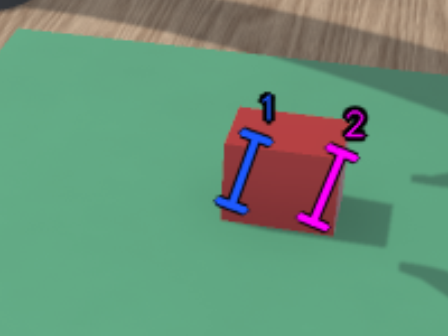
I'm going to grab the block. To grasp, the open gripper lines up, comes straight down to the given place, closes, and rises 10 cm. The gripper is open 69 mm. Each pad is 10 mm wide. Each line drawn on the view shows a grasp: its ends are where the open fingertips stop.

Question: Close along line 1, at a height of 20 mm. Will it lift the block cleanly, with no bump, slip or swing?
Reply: Yes.
